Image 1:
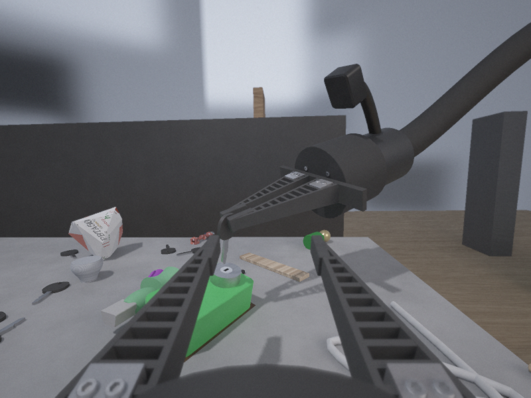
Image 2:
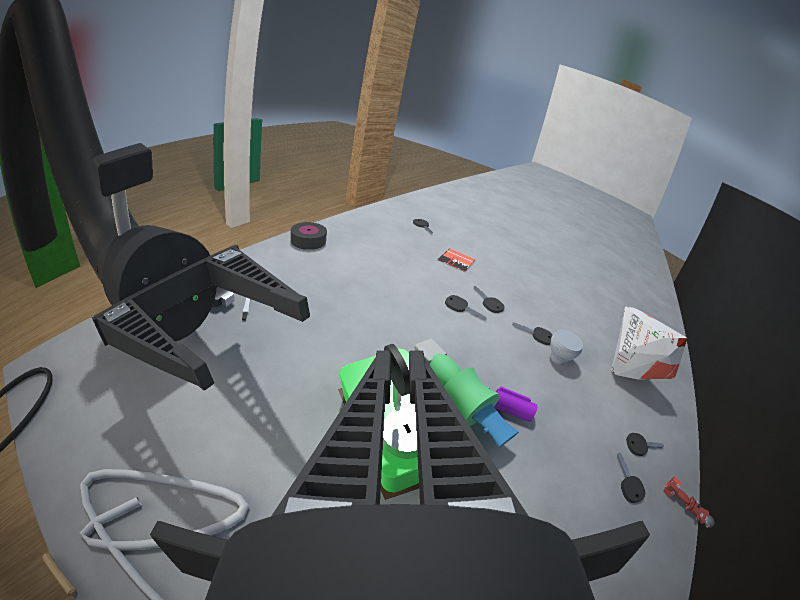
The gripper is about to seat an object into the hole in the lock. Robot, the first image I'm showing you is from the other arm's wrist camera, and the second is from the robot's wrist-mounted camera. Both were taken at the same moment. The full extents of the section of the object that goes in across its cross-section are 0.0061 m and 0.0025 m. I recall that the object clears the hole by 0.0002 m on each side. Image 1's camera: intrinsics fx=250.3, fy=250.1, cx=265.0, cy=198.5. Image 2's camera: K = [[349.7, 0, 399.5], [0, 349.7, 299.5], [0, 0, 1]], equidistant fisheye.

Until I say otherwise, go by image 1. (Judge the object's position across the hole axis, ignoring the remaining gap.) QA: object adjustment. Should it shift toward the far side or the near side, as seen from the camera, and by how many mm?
Far side, 8.1 mm
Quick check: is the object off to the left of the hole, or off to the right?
It's off to the left.
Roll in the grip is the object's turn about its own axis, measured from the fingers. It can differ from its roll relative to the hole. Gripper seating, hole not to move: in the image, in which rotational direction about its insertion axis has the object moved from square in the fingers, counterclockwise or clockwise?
Counterclockwise
